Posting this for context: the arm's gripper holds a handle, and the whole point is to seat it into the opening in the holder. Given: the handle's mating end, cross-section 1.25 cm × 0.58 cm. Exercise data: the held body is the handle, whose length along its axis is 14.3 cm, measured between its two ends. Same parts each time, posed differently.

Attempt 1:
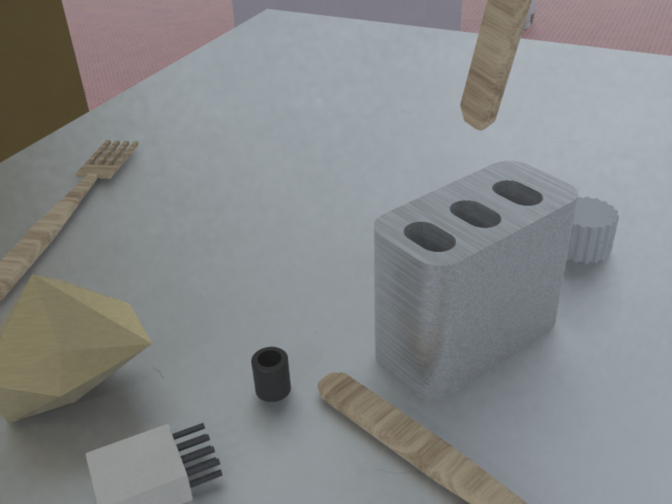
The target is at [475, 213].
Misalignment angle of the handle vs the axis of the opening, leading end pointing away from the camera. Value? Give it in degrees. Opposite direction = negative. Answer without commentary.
4

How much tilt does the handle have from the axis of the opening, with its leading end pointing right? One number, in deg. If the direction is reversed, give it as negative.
-10

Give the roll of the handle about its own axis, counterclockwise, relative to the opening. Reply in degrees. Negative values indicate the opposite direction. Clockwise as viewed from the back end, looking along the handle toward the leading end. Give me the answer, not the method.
0

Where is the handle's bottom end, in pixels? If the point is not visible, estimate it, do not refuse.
[474, 123]

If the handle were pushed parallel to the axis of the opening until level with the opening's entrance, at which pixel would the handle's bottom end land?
[467, 209]

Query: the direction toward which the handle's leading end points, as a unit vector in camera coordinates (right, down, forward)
[-0.12, 0.75, 0.66]

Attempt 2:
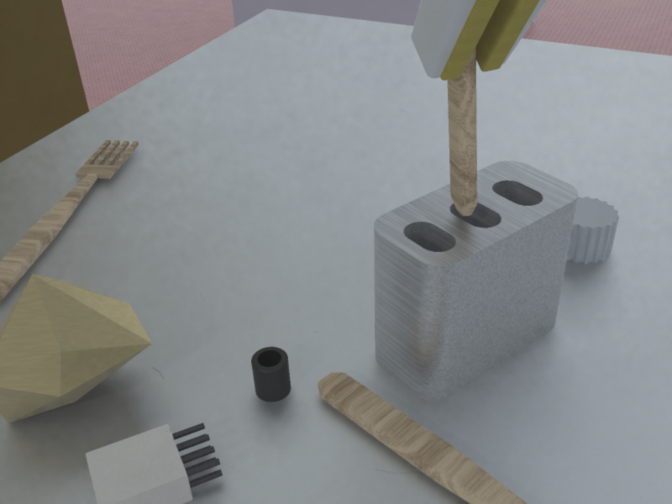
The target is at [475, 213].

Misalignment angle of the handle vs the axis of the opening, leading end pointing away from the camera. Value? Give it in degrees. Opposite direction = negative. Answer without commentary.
-4

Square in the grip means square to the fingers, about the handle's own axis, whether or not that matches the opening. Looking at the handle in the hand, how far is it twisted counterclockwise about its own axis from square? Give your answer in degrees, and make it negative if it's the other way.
-7

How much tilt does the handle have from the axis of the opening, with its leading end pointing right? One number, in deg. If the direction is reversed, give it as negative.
5

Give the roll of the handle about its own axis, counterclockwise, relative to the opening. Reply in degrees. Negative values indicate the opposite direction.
-24

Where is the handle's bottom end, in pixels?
[463, 210]

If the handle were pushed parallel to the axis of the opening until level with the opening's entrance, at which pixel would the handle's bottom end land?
[463, 216]

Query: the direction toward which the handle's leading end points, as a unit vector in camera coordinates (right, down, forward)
[0.10, 0.86, 0.50]

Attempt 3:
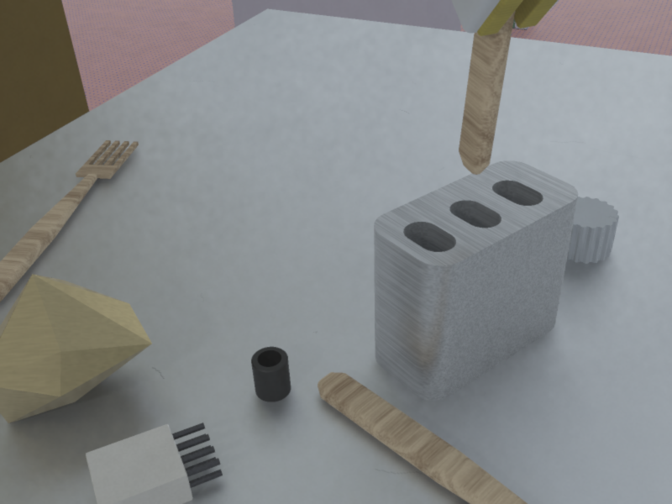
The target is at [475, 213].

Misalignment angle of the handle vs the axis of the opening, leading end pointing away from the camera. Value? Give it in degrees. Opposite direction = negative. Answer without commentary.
3

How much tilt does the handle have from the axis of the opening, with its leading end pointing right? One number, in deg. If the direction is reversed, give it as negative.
-3

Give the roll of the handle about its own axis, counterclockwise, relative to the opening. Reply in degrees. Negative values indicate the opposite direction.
-14

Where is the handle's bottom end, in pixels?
[472, 168]

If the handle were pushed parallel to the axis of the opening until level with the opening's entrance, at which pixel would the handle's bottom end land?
[468, 214]

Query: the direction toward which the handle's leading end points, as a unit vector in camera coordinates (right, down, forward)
[-0.01, 0.78, 0.63]

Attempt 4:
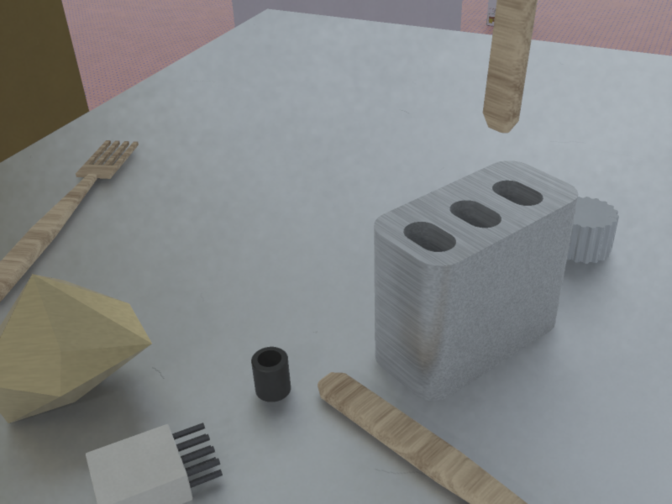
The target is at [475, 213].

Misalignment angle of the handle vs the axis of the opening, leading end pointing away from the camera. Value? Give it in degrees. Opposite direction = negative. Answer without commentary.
-6

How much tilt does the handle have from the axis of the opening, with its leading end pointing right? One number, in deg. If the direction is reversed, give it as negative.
-2

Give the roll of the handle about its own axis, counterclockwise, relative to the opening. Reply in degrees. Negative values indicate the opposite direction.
-2

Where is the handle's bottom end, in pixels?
[498, 129]

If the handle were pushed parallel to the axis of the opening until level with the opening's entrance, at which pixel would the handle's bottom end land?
[491, 206]

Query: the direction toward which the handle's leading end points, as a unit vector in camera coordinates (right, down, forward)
[-0.02, 0.87, 0.50]

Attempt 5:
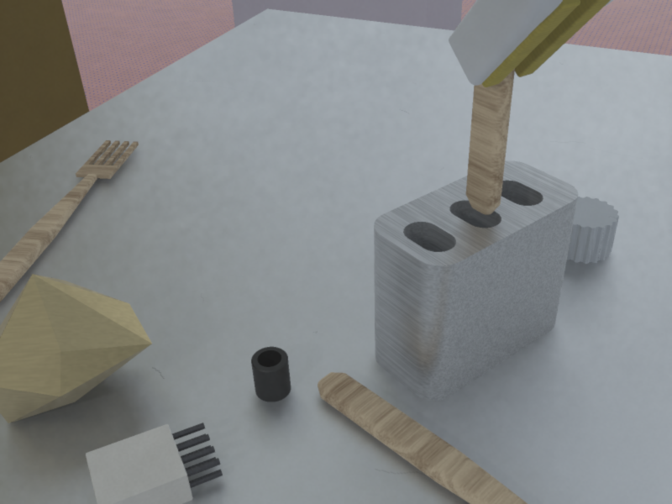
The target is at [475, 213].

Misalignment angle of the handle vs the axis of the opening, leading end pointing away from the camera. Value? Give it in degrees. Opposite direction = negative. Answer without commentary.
0

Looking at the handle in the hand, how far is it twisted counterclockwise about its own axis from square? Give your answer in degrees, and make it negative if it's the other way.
6

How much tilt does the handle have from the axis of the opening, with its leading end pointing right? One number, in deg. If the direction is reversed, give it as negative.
0

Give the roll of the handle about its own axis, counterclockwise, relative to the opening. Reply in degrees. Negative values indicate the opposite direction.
0

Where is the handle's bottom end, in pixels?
[481, 209]

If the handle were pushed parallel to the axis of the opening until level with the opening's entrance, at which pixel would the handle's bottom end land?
[481, 211]

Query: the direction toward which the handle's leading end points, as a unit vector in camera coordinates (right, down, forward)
[0.04, 0.82, 0.58]

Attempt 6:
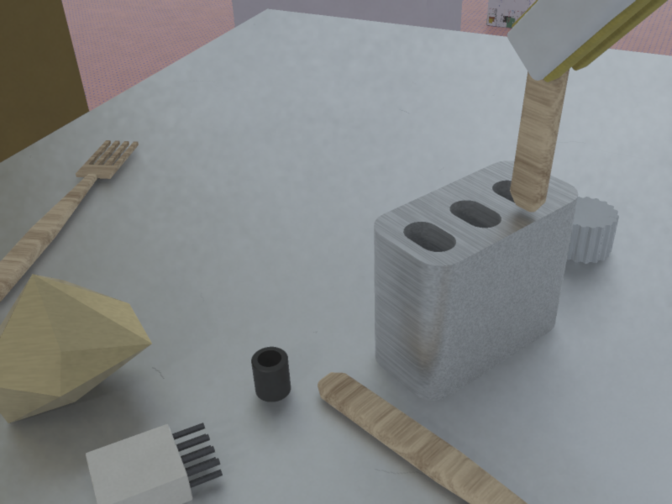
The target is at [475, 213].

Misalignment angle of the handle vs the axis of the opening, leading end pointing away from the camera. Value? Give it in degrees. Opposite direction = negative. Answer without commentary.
-2

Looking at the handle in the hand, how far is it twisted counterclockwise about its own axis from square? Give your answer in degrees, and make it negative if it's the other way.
0

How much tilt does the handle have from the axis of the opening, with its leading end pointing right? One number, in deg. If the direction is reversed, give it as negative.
-2

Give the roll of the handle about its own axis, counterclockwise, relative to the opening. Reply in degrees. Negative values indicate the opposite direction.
0

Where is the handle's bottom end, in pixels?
[525, 206]

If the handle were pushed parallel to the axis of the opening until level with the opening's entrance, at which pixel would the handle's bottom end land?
[525, 211]

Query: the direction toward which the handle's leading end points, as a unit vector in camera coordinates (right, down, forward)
[0.00, 0.83, 0.56]
